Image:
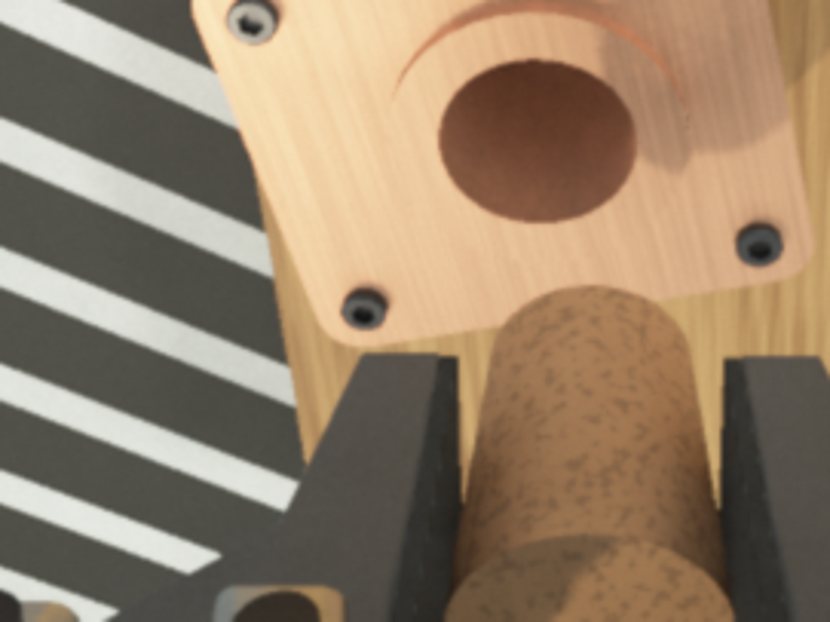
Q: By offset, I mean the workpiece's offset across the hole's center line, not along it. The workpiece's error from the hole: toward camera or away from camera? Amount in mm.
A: Away from camera, 7.4 mm.
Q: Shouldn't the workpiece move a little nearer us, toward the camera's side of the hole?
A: Yes
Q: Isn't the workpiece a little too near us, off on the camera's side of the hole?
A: No
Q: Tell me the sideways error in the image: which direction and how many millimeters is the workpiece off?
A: Right, 5.9 mm
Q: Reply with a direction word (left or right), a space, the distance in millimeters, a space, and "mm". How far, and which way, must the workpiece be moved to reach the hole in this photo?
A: left 5.9 mm
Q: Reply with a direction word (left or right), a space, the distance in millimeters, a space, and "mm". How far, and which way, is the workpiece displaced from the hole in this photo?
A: right 5.9 mm
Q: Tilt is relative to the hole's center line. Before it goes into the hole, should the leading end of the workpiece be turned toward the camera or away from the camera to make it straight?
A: toward
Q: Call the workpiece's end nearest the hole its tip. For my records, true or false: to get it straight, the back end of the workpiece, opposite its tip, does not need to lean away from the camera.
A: False
